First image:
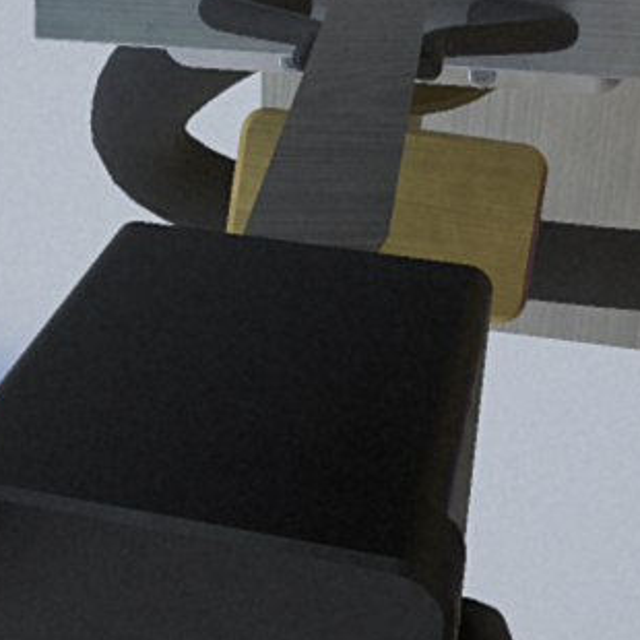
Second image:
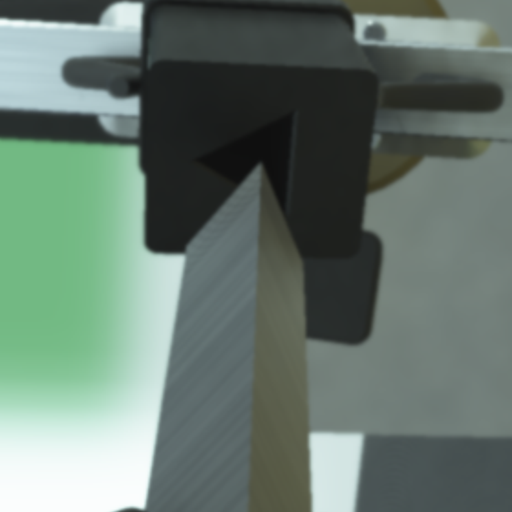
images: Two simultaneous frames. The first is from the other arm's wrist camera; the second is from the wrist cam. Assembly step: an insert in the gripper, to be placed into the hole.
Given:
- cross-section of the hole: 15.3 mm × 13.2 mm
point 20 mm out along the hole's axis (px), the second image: [270, 223]
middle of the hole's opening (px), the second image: [259, 164]
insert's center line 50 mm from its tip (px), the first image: [365, 86]
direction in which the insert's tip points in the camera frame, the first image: [-0.16, 0.49, -0.86]
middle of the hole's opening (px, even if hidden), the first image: [295, 389]
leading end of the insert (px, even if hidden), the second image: [250, 222]
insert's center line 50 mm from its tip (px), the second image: [236, 479]
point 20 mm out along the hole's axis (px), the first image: [341, 278]

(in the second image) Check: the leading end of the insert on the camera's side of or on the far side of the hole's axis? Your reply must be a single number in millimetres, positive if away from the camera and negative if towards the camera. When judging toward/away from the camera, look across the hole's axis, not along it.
-0.6
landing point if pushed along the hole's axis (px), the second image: [240, 163]
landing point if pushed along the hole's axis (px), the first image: [266, 385]
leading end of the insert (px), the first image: [316, 275]

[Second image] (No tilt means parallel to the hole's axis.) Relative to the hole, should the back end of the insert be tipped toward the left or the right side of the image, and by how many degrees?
Toward the right side, 5 degrees

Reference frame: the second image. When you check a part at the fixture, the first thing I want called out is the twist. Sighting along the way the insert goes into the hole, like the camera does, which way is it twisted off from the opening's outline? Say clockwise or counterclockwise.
counterclockwise

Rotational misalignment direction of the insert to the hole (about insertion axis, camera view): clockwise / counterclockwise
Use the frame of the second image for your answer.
counterclockwise
